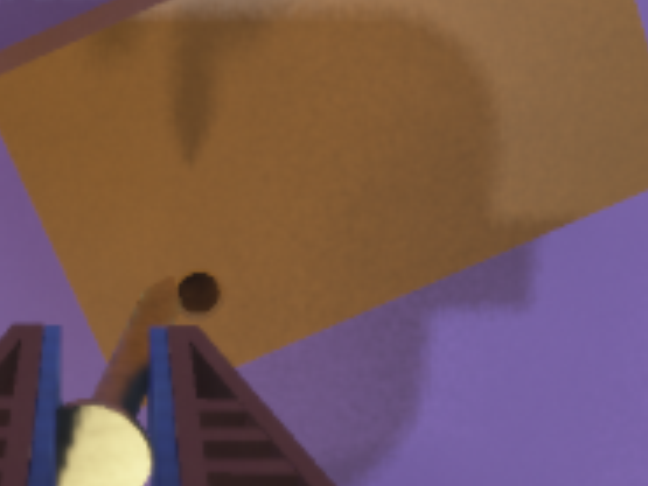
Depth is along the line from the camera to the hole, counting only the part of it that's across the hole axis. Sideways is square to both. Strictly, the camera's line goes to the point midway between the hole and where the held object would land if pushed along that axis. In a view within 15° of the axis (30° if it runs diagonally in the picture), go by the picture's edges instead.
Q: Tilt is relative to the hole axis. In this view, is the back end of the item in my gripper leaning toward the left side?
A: Yes

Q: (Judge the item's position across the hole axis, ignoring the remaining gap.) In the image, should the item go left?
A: No

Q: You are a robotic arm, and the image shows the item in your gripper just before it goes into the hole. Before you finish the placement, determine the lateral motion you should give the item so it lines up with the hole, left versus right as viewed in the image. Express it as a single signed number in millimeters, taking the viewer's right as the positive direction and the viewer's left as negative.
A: +1.8 mm

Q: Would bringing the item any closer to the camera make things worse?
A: Yes

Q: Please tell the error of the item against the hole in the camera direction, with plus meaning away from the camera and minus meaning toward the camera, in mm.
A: -6.2 mm

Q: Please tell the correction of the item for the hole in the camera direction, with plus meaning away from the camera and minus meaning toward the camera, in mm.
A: +6.2 mm
